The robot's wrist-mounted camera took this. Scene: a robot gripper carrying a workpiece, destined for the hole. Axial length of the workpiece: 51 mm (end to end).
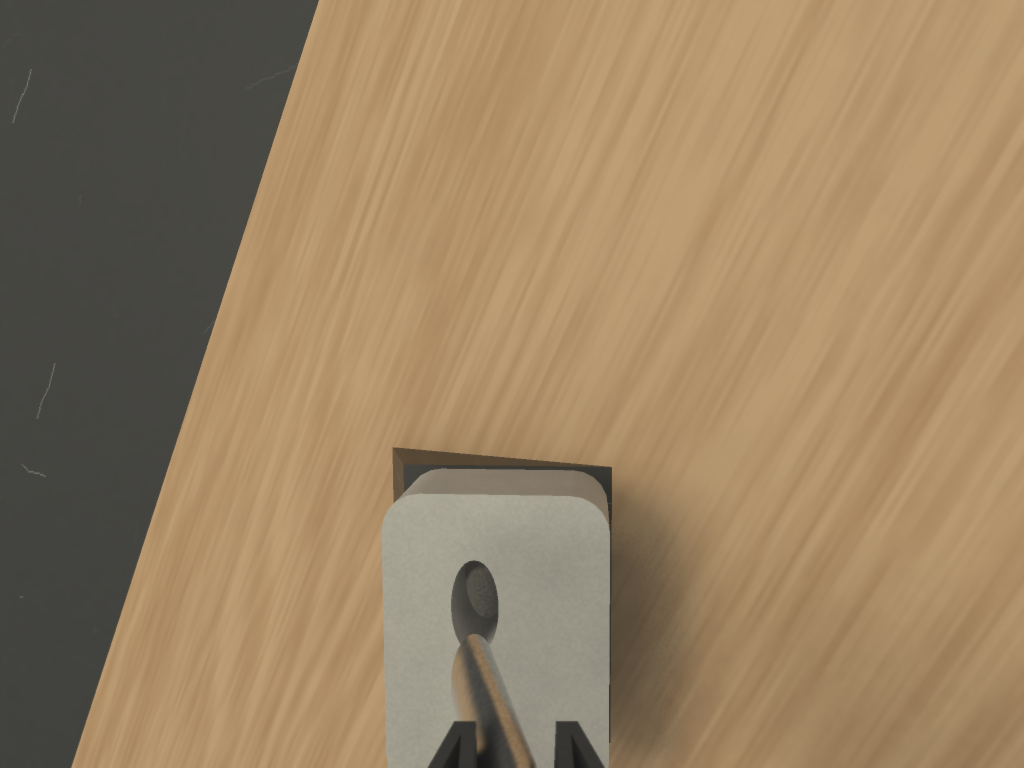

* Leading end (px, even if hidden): [473, 681]
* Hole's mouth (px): [474, 607]
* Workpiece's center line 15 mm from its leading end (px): [491, 735]
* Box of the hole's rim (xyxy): [451, 561, 498, 653]
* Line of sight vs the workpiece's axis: 31°
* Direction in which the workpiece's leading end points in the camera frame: [-0.21, -0.18, 0.96]
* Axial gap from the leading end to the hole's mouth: 29.6 mm
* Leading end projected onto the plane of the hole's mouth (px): [494, 613]
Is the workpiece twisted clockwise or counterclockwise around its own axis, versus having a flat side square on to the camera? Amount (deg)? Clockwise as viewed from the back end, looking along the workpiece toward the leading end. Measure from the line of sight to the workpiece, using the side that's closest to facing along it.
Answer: 16° clockwise
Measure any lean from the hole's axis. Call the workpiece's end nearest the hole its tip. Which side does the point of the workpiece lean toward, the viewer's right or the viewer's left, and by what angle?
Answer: The viewer's left, 18°
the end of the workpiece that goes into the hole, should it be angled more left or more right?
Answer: right
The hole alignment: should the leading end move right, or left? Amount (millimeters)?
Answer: 3.9 mm left
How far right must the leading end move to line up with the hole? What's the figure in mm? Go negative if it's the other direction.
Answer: -3.9
